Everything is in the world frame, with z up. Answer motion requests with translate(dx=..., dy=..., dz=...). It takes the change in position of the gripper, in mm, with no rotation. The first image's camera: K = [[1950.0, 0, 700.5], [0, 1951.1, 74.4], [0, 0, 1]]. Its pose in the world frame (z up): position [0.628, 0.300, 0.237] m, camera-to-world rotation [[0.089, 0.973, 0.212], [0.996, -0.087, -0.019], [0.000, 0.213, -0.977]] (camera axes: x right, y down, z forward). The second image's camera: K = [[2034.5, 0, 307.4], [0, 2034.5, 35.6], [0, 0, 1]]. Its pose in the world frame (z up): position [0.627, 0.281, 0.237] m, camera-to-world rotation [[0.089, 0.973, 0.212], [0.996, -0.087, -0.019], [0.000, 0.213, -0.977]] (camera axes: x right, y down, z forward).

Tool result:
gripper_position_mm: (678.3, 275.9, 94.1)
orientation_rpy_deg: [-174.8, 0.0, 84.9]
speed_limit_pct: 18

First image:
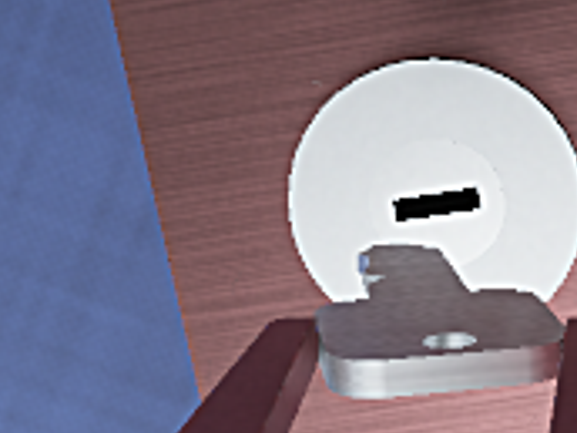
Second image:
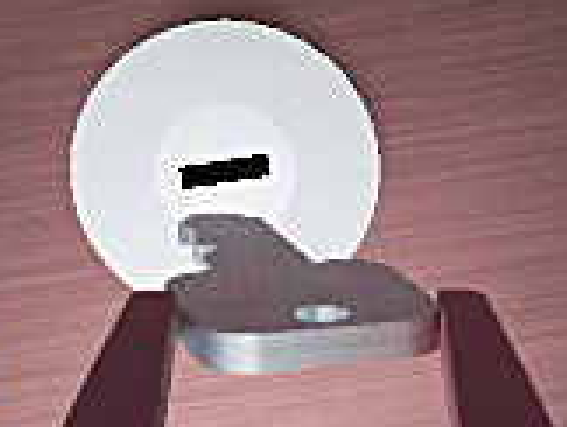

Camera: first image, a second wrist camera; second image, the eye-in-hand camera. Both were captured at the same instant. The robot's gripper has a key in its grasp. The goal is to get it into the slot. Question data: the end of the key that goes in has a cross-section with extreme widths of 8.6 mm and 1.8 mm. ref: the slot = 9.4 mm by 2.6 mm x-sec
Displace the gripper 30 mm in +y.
translate(dx=0.0, dy=30.0, dz=0.0)

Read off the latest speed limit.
18%
